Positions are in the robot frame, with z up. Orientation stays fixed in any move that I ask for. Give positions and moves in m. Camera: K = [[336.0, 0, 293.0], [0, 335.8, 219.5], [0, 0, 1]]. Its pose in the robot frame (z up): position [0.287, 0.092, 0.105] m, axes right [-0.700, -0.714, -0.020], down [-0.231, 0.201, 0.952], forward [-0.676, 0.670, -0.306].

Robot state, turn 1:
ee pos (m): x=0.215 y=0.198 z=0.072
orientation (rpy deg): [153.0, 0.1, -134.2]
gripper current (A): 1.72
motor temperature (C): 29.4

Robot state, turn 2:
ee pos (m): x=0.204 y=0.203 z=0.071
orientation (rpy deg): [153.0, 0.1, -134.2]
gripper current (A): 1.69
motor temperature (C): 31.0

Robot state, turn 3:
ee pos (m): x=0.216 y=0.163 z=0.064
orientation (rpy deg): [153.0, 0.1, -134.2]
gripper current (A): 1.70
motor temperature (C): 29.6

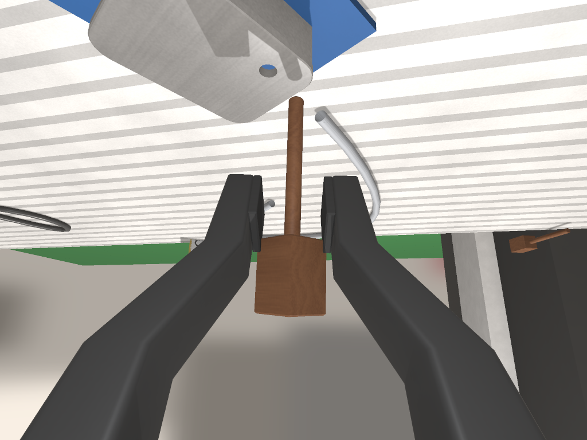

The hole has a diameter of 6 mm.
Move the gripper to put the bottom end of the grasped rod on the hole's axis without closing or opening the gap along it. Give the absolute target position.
x=0.226 y=0.166 z=0.064

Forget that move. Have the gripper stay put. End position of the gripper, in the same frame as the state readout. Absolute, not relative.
x=0.216 y=0.163 z=0.064
